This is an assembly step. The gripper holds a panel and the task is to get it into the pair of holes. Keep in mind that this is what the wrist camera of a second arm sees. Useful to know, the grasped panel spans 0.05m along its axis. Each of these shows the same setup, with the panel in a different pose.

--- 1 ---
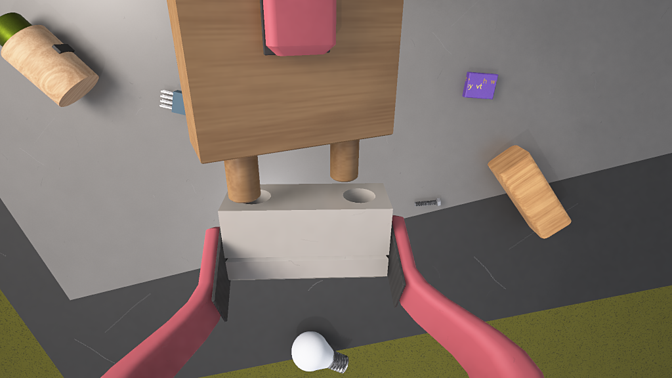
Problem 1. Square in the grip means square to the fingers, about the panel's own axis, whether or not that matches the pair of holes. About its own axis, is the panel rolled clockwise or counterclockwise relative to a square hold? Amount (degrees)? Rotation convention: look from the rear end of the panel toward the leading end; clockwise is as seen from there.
0°
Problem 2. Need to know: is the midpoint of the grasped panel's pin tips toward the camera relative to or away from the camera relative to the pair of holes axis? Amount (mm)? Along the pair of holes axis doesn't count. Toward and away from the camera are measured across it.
0.4 mm away
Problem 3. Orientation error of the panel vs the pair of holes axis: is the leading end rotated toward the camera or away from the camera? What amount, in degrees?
0°
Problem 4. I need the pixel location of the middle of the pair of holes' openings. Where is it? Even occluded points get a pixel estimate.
(307, 195)

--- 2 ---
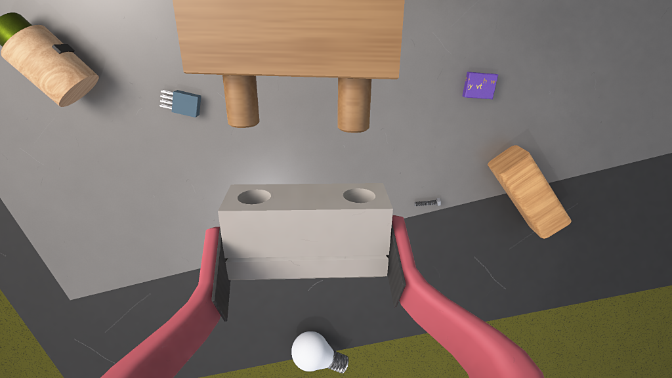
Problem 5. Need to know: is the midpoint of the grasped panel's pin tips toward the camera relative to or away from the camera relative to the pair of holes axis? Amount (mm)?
2.4 mm away
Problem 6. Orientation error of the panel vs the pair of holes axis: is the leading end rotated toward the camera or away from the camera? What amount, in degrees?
1° toward
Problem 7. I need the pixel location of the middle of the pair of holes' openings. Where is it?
(307, 195)

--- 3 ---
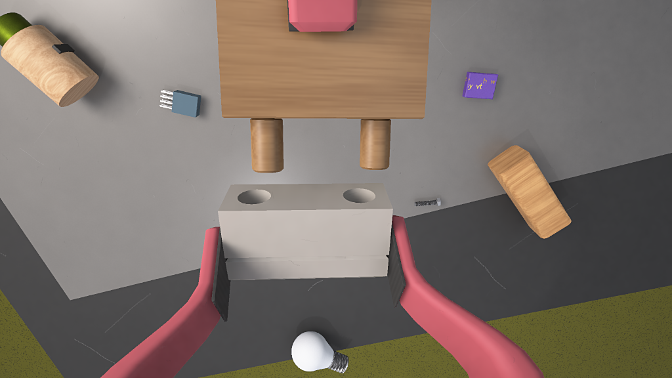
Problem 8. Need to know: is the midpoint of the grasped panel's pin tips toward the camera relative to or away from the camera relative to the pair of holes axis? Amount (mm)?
0.1 mm away
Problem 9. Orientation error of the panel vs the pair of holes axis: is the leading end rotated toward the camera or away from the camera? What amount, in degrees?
13° toward
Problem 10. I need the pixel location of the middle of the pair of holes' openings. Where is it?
(307, 195)
